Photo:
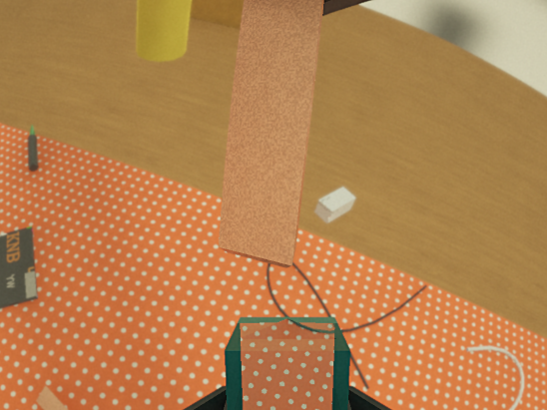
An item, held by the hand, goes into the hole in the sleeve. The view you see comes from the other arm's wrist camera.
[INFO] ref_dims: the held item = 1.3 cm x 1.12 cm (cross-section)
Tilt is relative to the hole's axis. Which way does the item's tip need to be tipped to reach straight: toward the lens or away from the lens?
Toward the lens, by 7°.
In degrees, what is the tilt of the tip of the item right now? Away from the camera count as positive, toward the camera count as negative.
+7°
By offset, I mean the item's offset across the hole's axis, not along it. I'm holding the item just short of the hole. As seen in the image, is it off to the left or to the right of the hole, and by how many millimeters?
To the left, 3.0 mm
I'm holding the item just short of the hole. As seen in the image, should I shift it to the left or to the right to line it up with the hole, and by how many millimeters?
To the right, 3.0 mm
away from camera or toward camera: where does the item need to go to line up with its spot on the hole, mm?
away from camera, 8.5 mm
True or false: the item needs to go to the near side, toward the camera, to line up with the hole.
False
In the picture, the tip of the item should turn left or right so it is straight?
right
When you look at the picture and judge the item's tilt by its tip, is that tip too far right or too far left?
The tip is too far left.
